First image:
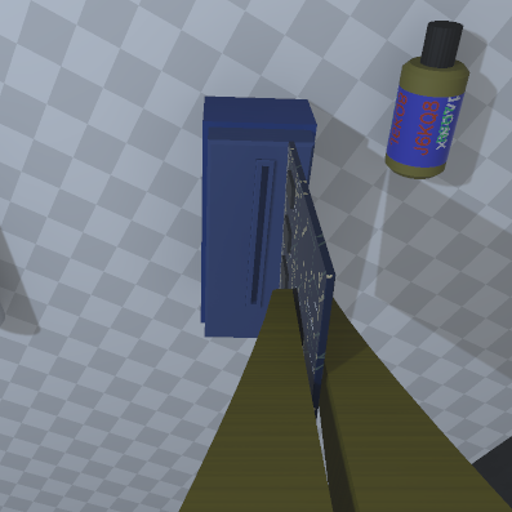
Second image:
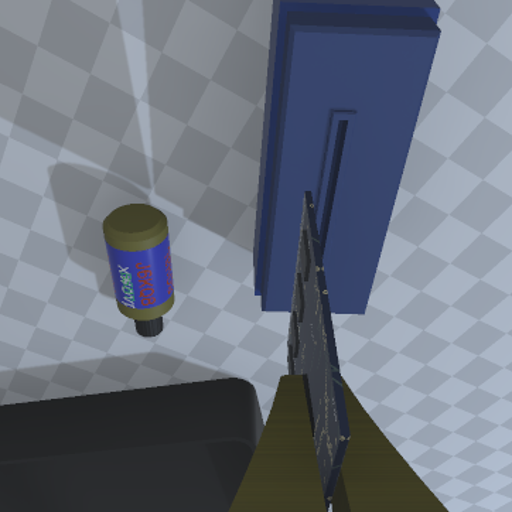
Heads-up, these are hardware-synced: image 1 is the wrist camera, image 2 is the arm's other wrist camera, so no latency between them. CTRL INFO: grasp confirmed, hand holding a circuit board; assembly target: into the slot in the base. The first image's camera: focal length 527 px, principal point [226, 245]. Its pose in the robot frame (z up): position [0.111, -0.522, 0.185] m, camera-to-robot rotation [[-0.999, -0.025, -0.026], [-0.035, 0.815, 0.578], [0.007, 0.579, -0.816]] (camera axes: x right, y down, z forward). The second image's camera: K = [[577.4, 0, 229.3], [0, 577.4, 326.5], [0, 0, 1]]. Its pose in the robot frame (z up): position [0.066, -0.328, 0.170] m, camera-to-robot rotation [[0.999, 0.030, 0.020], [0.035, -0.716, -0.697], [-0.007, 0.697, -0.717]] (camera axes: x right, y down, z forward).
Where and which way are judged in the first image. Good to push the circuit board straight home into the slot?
No. Swing the circuit board's tail end 4 degrees away from the camera, pivoting on its leading end. Roll it 2 degrees clockwise, as seen from its tail end. Move the circuit board 9.3 mm left and 10.7 mm away from the camera. Then guide it straight in.
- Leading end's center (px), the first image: [285, 227]
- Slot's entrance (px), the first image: [259, 241]
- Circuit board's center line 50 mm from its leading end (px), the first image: [305, 330]
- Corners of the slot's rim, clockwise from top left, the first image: [262, 166], [269, 166], [256, 303], [250, 303]
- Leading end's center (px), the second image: [297, 276]
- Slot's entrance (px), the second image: [325, 221]
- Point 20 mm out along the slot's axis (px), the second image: [334, 266]
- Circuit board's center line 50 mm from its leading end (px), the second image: [315, 432]
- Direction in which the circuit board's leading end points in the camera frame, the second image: [0.00, -0.74, 0.67]
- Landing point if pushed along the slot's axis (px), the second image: [295, 256]
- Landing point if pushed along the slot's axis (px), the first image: [282, 211]
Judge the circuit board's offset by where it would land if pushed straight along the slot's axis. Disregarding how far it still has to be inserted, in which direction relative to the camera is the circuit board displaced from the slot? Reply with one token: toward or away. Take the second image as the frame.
away
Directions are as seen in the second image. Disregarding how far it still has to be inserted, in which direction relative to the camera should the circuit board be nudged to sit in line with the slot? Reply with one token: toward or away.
toward
